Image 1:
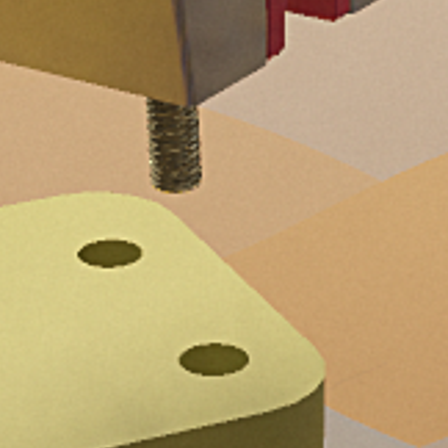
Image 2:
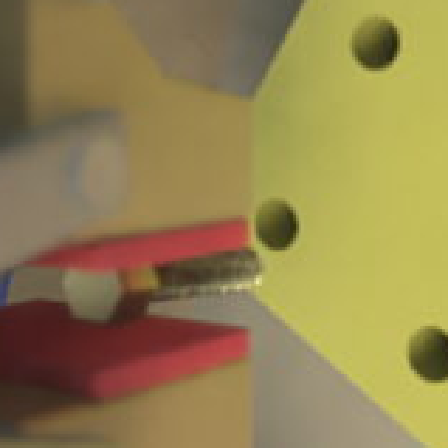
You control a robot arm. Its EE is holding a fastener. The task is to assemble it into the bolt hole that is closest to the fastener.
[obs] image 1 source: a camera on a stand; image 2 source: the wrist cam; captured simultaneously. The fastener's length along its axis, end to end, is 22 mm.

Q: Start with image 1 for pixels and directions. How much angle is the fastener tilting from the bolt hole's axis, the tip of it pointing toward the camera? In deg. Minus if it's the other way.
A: -3
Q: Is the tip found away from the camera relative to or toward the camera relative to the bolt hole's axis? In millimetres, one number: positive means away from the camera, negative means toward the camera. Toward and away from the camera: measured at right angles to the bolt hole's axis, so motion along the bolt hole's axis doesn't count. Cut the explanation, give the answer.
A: 4.7
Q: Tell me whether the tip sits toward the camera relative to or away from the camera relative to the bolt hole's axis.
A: away
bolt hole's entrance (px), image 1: [213, 359]
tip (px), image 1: [176, 182]
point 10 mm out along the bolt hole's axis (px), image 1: [212, 239]
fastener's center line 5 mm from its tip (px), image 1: [172, 121]
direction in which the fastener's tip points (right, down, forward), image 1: [0.06, 0.83, 0.55]
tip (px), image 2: [246, 267]
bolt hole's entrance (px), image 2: [276, 224]
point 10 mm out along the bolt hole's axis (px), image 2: [219, 234]
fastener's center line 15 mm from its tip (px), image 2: [144, 278]
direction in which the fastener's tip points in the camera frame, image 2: [0.59, 0.06, 0.80]
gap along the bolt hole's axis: 12.5 mm
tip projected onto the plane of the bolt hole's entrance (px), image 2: [316, 252]
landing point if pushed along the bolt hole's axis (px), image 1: [179, 331]
